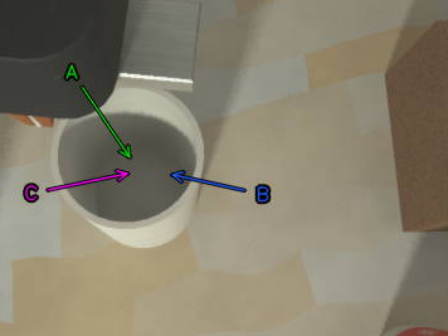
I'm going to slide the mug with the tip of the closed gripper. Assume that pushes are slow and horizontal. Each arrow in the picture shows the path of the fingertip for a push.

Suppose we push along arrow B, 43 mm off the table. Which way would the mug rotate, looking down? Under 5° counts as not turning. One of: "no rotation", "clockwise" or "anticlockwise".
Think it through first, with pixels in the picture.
The push goes from (244, 190) to (172, 174).
In the picture, it goes mostly left.
The center of mass is at (140, 171).
The push's line passes through the center of mass.
Pushing left, through the center of mass, slides it with almost no turn.
Answer: no rotation
